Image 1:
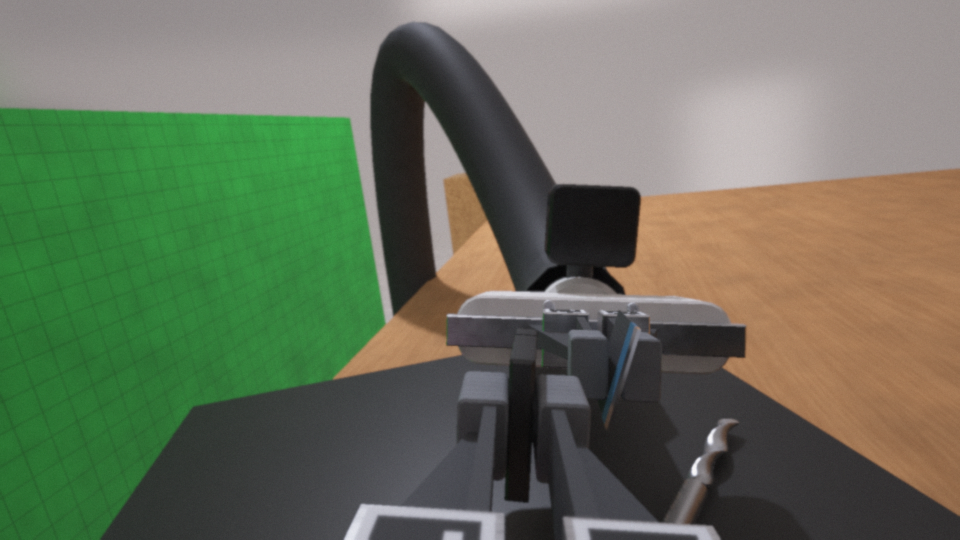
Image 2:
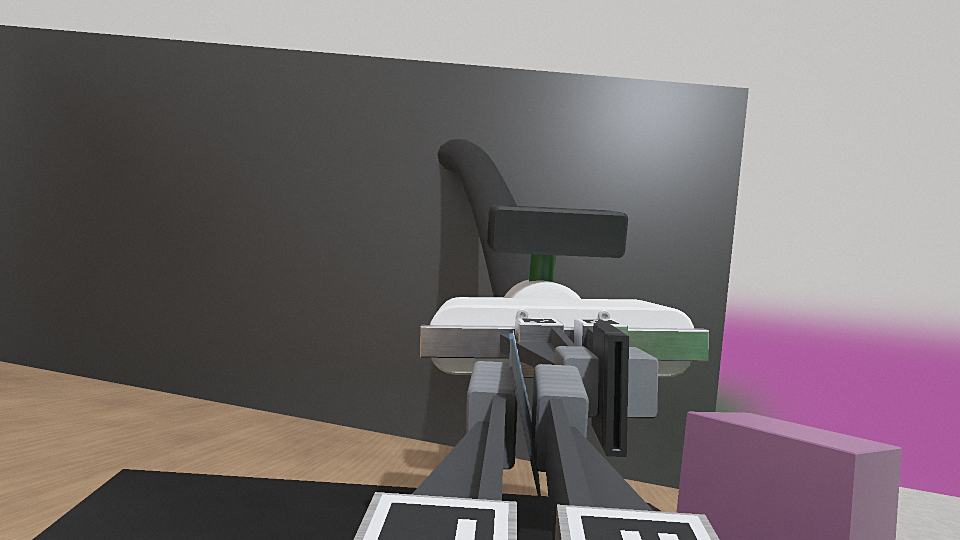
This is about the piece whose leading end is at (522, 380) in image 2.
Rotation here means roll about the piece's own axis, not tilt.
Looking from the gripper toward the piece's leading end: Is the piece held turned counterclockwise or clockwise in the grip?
Counterclockwise
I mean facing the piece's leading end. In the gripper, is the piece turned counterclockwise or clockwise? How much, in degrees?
14.5° clockwise
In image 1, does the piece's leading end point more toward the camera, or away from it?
Toward
